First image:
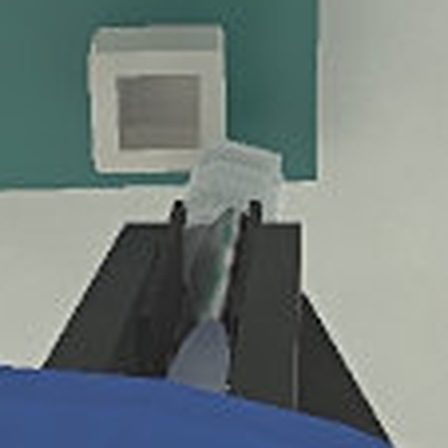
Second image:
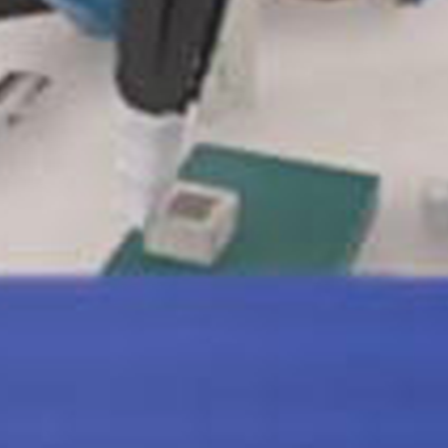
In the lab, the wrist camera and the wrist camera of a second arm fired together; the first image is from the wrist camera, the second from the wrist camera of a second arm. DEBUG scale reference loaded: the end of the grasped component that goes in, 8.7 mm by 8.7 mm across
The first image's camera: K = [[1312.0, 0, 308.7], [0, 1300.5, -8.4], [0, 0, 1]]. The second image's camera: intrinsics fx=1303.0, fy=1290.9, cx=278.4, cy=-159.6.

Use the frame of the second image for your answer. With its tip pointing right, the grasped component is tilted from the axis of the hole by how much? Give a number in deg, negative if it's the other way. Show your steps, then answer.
Tip at (139, 216)
20 mm back along its center line: (154, 133)
If it were straight, that would be at (137, 133)
The difference has a component of 16.2 px right
At about 4.77 px/mm, that's 16.2 / 4.77 = 3.4 mm
Its rear end leans asin(3.4 / 20) = 10° that way, so its tip points left
=> -10

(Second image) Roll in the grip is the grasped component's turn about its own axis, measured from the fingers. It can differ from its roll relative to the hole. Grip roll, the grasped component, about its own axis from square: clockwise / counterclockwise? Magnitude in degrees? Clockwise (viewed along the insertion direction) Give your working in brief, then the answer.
Across its tip, its midline runs from (124, 207) to (154, 224)
Square in the fingers, that would run from (122, 210) to (157, 222)
So it's rolled about 16° clockwise
=> Clockwise, 16 deg

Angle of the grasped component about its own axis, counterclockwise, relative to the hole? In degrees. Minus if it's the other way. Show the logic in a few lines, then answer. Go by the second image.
Across its tip, its midline runs from (124, 207) to (154, 224)
Matched to the hole, that would run from (122, 210) to (157, 222)
So it's rolled about 16° clockwise
=> -16

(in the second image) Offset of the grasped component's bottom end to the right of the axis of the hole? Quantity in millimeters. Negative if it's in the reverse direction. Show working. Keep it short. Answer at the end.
Tip at (139, 216), hole at (191, 205)
Gap along the axis ≈ 1.2 mm
Pushed straight in, it lands at (139, 220)
Its miss has a component of 51.8 px left
Scale that way ≈ 4.62 px/mm
Offset = 51.8 / 4.62 = 11.2 mm
=> -11.2

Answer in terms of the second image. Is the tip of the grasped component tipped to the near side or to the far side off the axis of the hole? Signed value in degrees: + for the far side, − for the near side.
-2

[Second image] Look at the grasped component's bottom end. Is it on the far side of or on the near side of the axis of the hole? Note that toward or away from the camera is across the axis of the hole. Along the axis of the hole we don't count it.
Near side

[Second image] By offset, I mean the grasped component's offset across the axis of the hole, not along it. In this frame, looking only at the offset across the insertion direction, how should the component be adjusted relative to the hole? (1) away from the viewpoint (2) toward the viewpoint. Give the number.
1
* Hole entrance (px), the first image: (158, 112)
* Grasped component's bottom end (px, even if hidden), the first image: (238, 176)
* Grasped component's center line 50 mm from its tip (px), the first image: (196, 377)
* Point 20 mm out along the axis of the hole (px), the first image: (152, 193)
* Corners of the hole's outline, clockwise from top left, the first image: (115, 76), (199, 74), (201, 148), (118, 151)
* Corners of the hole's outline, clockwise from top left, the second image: (179, 189), (219, 197), (203, 221), (161, 212)
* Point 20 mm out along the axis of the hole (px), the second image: (190, 124)
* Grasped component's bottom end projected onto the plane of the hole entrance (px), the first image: (237, 172)

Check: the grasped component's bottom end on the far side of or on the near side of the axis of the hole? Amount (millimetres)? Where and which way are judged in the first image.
Far side, 8.0 mm

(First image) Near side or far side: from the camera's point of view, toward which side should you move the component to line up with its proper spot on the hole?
Near side
